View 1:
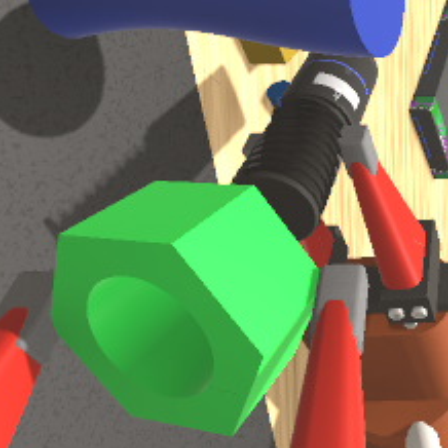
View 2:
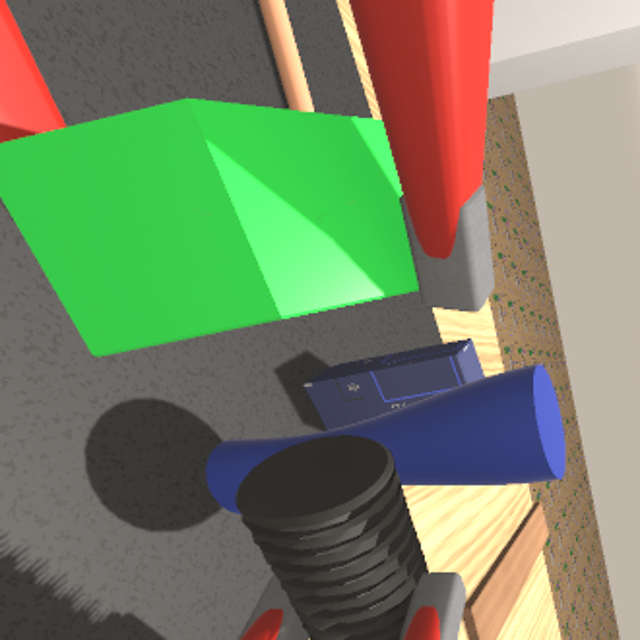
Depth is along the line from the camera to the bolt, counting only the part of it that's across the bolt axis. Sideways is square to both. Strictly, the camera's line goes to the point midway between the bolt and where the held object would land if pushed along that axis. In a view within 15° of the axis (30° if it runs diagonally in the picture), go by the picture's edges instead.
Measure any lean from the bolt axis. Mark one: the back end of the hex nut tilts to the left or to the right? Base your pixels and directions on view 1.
left
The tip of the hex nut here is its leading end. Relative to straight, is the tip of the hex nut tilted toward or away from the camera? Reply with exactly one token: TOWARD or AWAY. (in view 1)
AWAY
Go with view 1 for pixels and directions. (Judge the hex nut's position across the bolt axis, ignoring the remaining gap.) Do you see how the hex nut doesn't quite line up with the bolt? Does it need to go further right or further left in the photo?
It needs to go further right.
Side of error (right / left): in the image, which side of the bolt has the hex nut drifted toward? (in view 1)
Left
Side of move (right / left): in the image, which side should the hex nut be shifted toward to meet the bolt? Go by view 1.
Right
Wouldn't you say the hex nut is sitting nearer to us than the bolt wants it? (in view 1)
Yes
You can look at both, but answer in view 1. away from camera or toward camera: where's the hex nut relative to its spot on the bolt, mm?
toward camera, 5.7 mm
